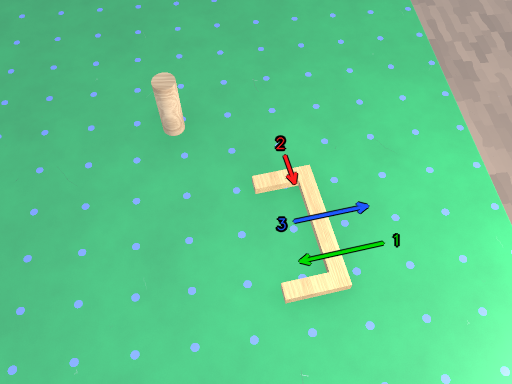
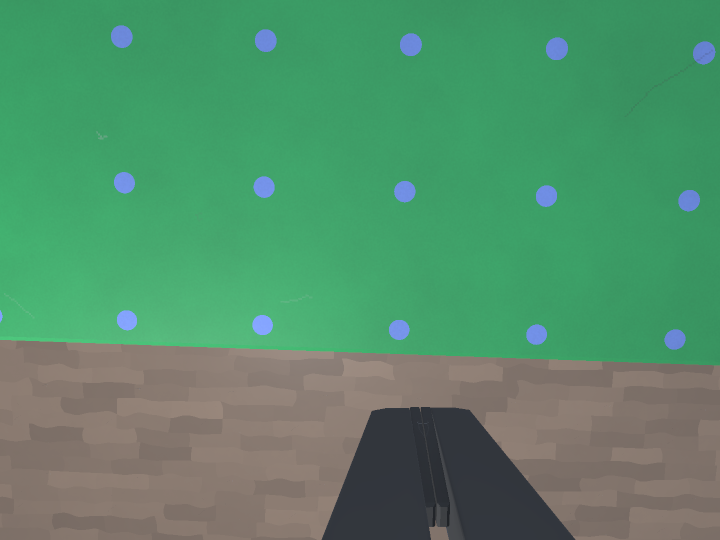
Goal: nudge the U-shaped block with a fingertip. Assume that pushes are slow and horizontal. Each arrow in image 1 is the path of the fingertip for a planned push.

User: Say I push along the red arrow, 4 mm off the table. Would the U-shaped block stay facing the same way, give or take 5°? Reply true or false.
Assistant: true
